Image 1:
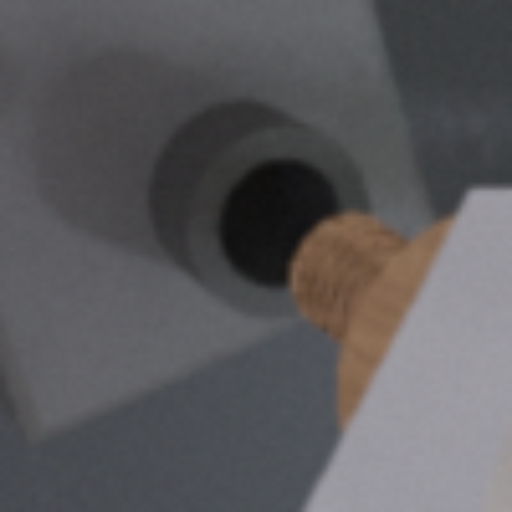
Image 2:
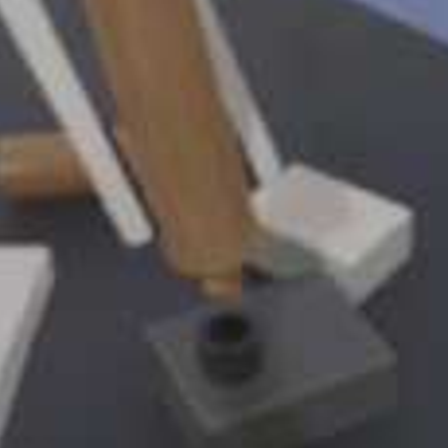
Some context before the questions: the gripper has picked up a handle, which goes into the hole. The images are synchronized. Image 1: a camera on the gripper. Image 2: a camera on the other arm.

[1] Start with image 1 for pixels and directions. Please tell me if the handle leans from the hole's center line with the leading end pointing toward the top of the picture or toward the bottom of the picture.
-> Up
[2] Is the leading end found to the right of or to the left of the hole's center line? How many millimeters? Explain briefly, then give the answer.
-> Leading end at (340, 268), hole at (280, 223)
Gap along the axis ≈ 15.5 mm
Pushed straight in, it lands at (276, 224)
Its miss has a component of 4.1 px left
Scale that way ≈ 10.92 px/mm
Offset = 4.1 / 10.92 = 0.4 mm
=> 0.4 mm left
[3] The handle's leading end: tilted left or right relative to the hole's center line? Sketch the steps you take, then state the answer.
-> Leading end at (340, 268)
10 mm back along its center line: (408, 315)
If it were straight, that would be at (386, 299)
The difference has a component of 22.5 px right
At about 12.01 px/mm, that's 22.5 / 12.01 = 1.9 mm
Its back end leans asin(1.9 / 10) = 11° that way, so its leading end points left
=> Left
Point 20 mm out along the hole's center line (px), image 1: (365, 281)
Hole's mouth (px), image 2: (228, 329)
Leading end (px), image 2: (224, 281)
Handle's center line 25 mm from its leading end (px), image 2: (204, 214)
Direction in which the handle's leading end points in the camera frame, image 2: [0.12, 0.60, 0.79]
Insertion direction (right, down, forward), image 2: [0.00, 0.77, 0.64]
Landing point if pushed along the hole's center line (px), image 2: (228, 328)
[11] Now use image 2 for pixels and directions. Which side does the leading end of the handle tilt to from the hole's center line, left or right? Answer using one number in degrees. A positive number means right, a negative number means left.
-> 8
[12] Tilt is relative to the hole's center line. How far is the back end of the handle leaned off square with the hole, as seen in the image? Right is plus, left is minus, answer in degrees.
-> -8°
